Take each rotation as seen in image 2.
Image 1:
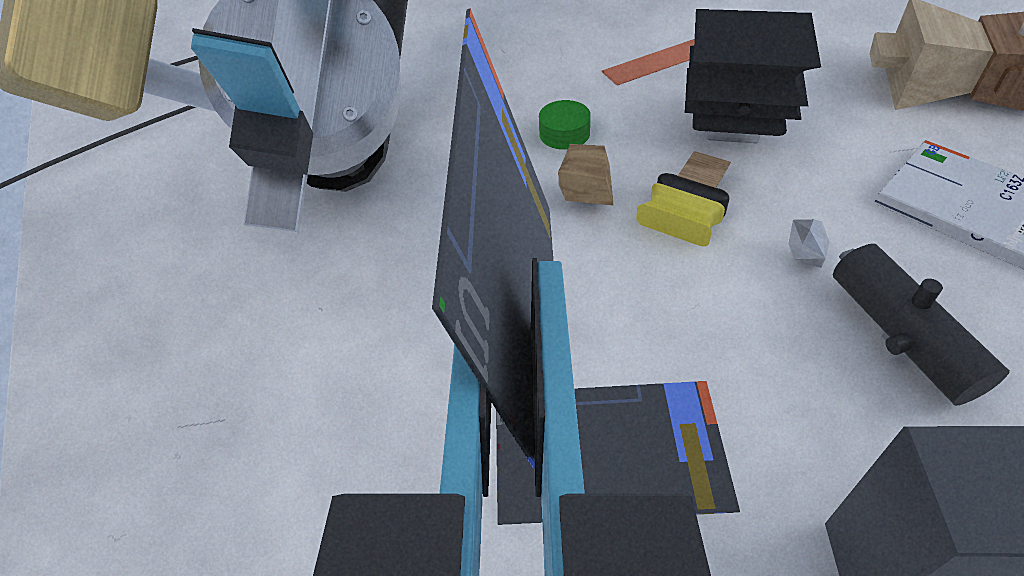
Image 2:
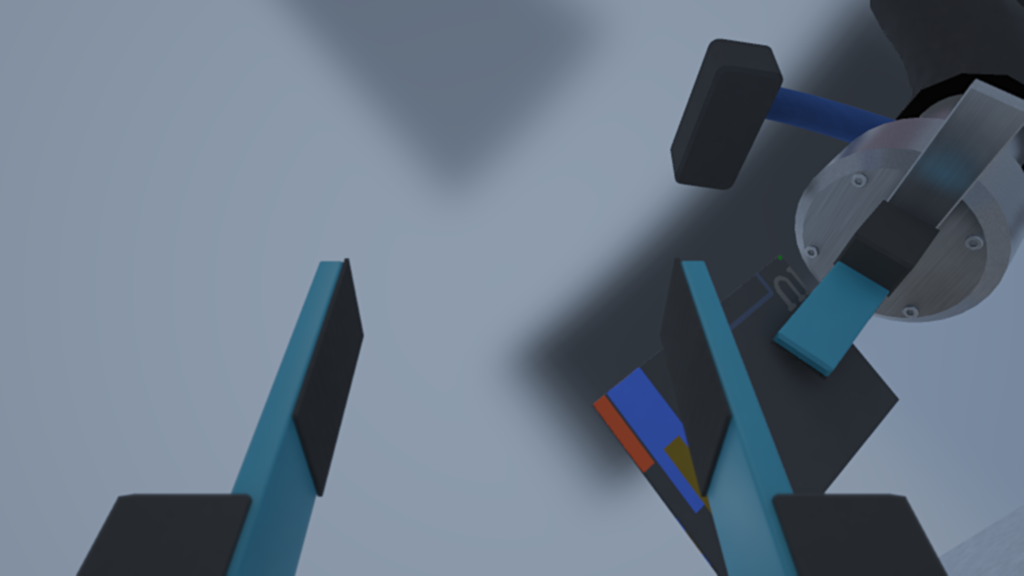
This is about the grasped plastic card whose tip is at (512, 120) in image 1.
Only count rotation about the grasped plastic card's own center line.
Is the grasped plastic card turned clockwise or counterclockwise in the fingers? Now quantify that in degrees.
20° clockwise

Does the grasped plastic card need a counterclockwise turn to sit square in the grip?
yes
